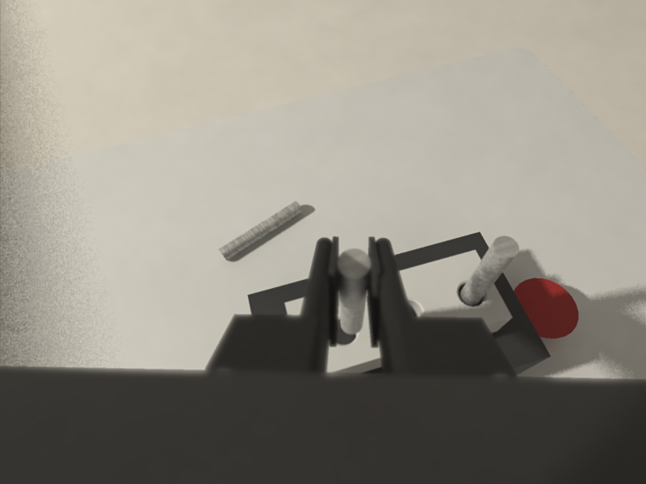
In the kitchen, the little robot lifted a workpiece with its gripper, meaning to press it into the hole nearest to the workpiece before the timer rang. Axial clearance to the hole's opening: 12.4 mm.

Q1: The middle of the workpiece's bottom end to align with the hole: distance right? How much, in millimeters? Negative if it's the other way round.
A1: -3

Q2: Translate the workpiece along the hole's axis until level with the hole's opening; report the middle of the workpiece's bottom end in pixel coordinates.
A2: (350, 333)

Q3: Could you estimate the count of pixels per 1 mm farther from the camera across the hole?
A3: 2.3

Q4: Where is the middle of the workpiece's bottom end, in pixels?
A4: (351, 323)

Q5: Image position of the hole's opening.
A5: (343, 330)

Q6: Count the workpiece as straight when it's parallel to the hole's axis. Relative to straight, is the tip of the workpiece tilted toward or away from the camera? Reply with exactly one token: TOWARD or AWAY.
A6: AWAY

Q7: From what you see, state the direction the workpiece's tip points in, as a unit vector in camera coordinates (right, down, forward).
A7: [0.03, 0.46, 0.89]

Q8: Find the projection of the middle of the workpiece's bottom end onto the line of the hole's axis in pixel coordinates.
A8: (343, 321)

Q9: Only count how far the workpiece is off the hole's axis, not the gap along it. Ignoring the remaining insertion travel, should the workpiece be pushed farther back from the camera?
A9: Yes.

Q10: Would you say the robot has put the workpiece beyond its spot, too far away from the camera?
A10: No

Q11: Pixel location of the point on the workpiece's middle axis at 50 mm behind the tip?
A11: (353, 274)
